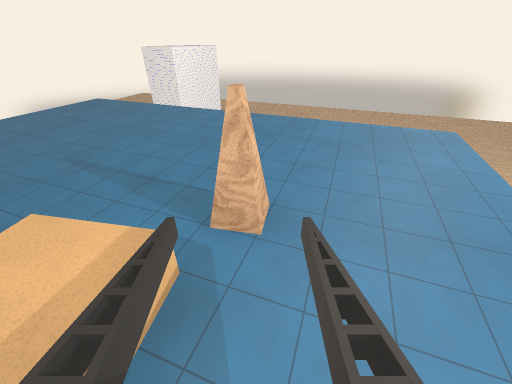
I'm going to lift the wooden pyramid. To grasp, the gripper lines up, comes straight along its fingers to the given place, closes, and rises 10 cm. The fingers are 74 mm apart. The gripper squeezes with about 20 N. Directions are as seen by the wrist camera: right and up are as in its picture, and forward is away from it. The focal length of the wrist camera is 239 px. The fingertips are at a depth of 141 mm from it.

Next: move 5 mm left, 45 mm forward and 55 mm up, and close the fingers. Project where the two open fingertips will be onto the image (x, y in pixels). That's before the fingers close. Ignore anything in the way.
[189, 147] and [284, 147]

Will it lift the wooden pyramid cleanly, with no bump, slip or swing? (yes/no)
yes

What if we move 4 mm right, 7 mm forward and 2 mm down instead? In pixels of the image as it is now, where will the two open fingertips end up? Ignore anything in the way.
[187, 228] and [306, 228]

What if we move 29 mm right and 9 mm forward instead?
[227, 224] and [345, 224]
